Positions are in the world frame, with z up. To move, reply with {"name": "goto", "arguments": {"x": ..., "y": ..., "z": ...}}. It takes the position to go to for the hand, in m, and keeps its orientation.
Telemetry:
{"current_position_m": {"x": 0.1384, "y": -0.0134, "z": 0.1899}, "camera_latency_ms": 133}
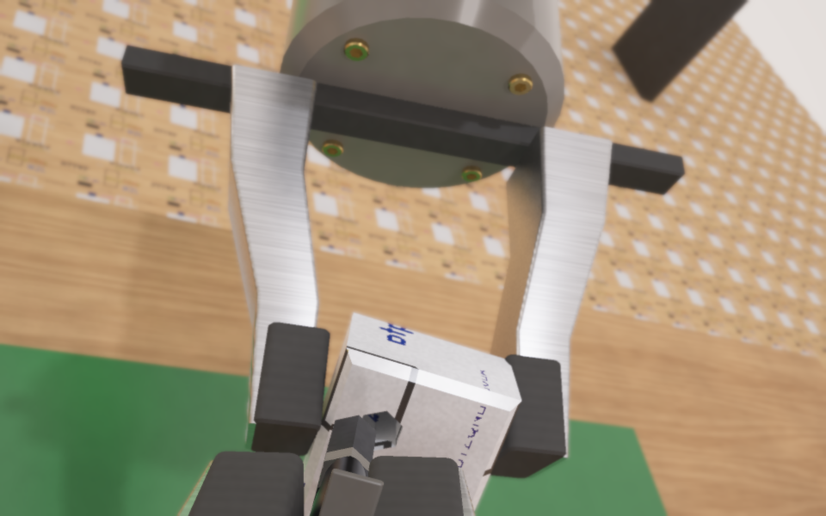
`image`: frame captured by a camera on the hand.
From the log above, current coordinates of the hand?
{"x": 0.1384, "y": -0.0134, "z": 0.1899}
